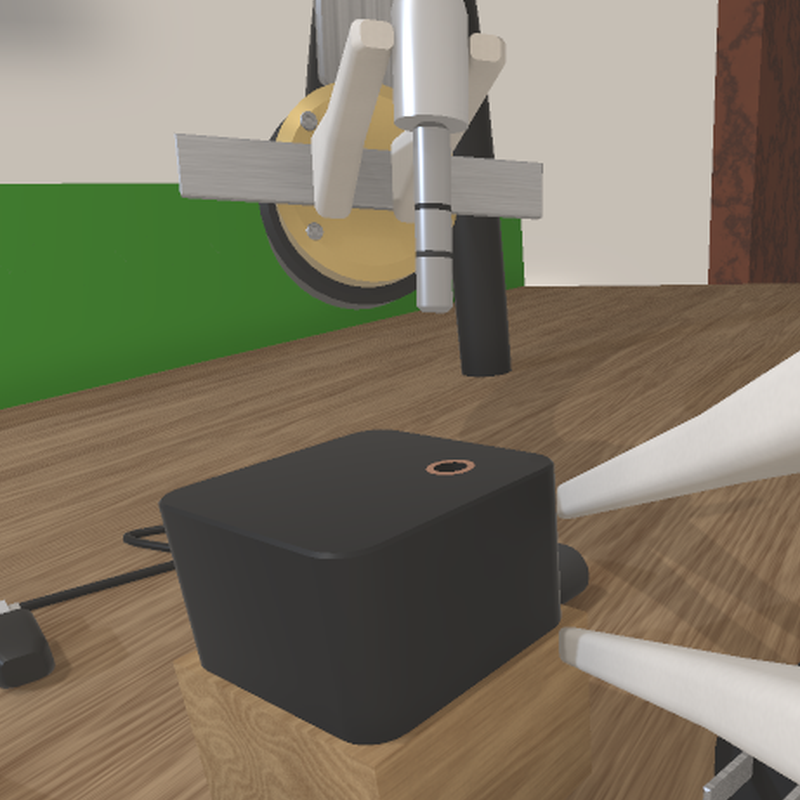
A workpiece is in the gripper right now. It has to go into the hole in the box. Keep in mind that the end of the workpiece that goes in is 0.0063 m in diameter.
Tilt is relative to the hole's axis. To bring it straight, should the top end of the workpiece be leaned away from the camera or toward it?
Lean it 8 degrees toward the camera.
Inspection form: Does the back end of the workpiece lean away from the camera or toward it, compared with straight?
The back end leans 8° away from the camera.
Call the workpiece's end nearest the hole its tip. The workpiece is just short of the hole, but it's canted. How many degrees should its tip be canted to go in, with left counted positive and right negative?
-5°
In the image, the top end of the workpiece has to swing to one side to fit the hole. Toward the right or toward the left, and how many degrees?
Toward the left, 5°
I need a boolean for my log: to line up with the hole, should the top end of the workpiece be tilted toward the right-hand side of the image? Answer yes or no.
no
